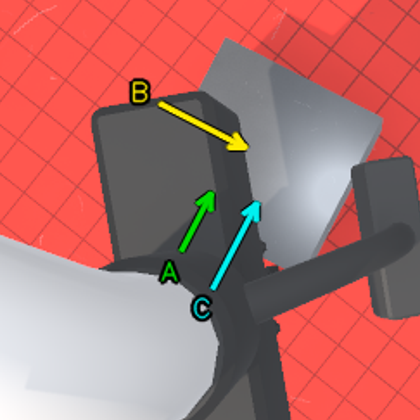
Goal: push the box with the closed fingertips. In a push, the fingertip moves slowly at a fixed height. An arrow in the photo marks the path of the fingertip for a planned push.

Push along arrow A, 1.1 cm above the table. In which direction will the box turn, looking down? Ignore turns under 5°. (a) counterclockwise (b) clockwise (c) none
b

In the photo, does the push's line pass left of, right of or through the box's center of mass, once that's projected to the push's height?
Left of it

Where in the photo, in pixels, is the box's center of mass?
(270, 160)

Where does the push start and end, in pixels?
From (181, 249) to (210, 194)
